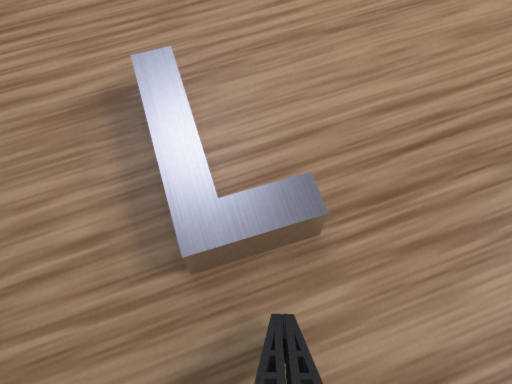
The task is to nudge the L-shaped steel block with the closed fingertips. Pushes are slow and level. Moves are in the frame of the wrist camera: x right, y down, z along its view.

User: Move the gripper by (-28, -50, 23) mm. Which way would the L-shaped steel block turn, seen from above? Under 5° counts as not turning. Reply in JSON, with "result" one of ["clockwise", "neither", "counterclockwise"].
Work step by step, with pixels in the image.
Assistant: The push goes from (282, 325) to (217, 200).
In the image, it goes mostly up.
The center of mass is at (204, 170).
The push's line passes through the center of mass.
Pushing up, through the center of mass, slides it with almost no turn.
Answer: {"result": "neither"}

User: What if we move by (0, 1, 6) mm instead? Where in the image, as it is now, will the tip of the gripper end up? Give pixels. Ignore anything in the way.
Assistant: (281, 323)

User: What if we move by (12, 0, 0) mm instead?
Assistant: (310, 325)
